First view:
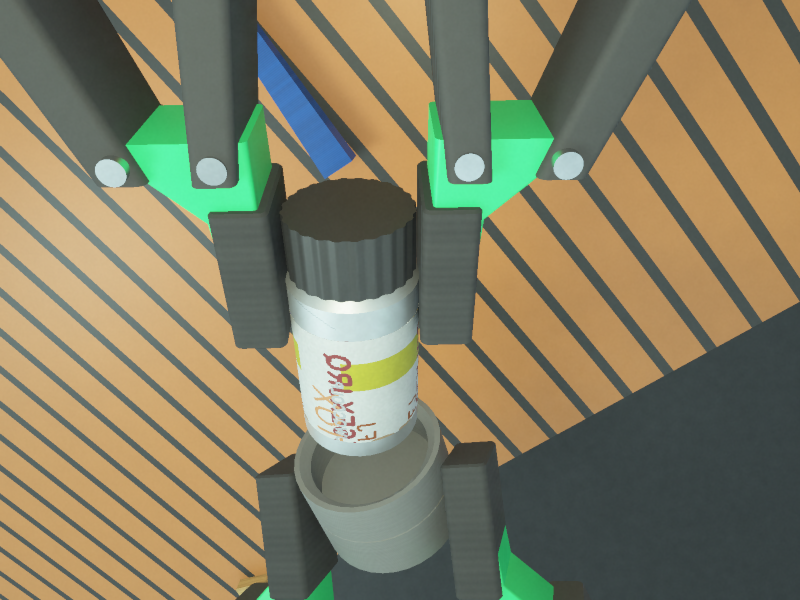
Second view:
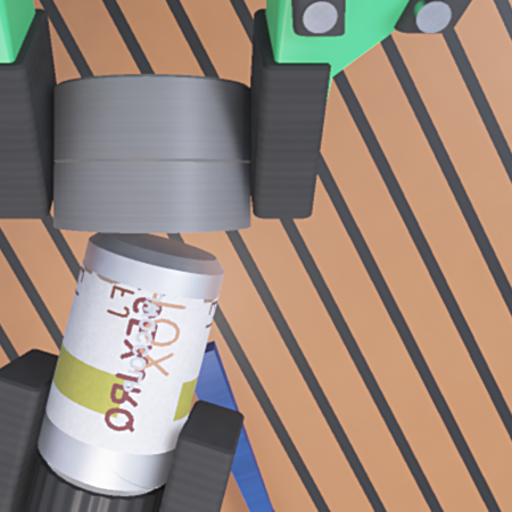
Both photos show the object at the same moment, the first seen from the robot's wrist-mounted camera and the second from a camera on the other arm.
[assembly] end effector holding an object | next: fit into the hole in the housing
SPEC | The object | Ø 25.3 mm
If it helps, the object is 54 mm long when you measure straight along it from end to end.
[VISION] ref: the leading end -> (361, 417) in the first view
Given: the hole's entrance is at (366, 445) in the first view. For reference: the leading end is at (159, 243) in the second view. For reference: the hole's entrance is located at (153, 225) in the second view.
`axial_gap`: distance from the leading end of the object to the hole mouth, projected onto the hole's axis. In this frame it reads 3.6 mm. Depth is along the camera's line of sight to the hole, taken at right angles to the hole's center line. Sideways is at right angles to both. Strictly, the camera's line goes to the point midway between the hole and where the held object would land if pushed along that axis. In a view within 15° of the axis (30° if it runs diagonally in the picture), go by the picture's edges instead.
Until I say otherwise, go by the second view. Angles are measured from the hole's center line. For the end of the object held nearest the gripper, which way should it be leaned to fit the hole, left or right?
right

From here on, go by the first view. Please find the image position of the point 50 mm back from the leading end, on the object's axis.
(349, 225)

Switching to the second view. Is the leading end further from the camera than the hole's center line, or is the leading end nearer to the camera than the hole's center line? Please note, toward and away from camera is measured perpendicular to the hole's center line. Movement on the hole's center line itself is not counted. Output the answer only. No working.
Further

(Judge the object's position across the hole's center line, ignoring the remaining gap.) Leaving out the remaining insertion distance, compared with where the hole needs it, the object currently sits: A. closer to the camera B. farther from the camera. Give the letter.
B

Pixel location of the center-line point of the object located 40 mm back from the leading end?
(106, 455)

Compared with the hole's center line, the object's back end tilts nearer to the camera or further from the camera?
Further

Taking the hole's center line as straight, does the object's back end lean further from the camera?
Yes

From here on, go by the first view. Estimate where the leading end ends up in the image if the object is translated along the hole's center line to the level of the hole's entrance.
(366, 428)

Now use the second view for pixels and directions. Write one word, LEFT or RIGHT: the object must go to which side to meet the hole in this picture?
LEFT

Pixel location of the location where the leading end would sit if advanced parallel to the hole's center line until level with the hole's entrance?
(159, 224)

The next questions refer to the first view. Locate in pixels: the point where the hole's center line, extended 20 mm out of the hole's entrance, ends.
(338, 383)

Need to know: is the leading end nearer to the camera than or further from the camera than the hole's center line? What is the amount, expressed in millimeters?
Further, 4.9 mm
